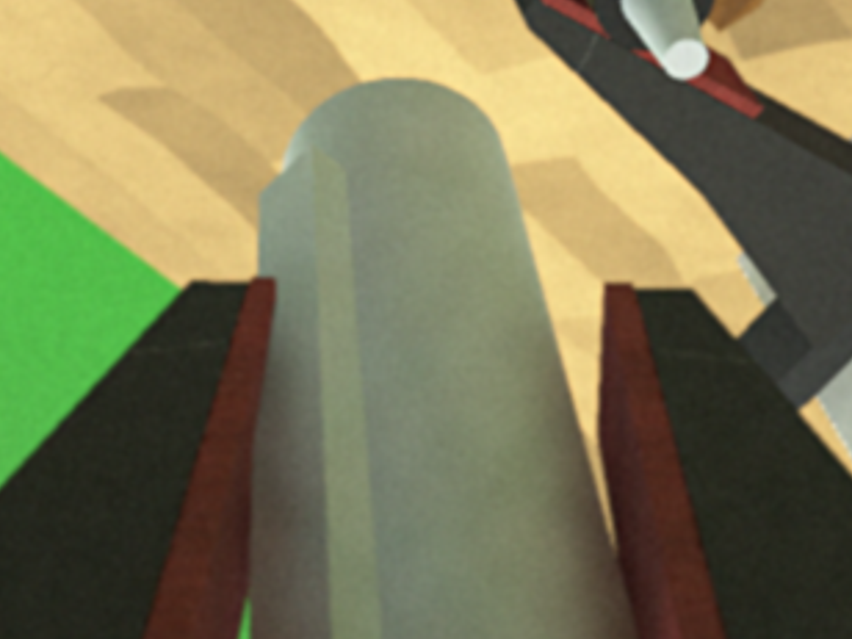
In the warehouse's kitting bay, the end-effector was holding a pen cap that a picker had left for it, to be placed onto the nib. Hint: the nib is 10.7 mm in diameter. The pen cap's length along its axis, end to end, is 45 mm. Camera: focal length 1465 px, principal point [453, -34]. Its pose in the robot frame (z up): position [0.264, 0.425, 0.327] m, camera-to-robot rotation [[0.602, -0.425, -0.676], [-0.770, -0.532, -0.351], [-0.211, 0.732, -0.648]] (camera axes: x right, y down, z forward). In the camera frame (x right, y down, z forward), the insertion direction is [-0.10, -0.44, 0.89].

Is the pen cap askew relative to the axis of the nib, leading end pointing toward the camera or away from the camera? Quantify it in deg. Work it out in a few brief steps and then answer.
Leading end at [394, 174]
30 mm back along its center line: [443, 533]
If it were straight, that would be at [441, 554]
The difference has a component of 18.9 px toward the camera
At about 16.41 px/mm, that's 18.9 / 16.41 = 1.2 mm
Its back end leans asin(1.2 / 30) = 2° that way, so its leading end points away from the camera
Final answer: away, 2°

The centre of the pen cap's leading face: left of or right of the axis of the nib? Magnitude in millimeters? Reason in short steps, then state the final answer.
Leading end at [394, 174], nib at [685, 59]
Gap along the axis ≈ 12.8 mm
Pushed straight on, it lands at [382, 72]
Its miss has a component of 293.6 px left
Scale that way ≈ 14.01 px/mm
Offset = 293.6 / 14.01 = 21.0 mm
Final answer: left, 21.0 mm

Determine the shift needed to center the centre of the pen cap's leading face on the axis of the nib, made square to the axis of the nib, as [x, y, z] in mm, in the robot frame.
[12.0, -17.1, -6.6]

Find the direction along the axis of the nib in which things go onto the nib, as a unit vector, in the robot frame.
[-0.48, 0.00, -0.88]

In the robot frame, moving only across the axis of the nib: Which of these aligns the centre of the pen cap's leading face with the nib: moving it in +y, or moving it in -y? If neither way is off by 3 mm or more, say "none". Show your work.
Move right ≈ 21.0 mm, along [0.72, -0.57, -0.40]
Move away from the camera ≈ 6.4 mm, along [-0.50, -0.82, 0.27]
y: 21.0 × -0.57 + 6.4 × -0.82 = -17.2 mm
Final answer: -y

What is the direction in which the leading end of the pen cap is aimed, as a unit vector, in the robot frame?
[-0.51, -0.02, -0.86]

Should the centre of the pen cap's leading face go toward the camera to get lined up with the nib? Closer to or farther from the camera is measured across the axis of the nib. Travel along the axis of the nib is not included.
no

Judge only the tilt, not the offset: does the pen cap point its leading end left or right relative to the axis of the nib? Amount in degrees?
left, 1°

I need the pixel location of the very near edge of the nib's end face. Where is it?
[681, 41]

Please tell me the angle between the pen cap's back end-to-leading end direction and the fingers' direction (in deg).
11°

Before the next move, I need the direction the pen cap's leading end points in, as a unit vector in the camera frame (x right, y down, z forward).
[-0.11, -0.40, 0.91]

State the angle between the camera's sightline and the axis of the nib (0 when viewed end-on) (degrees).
33°

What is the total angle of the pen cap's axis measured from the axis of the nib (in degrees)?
2°
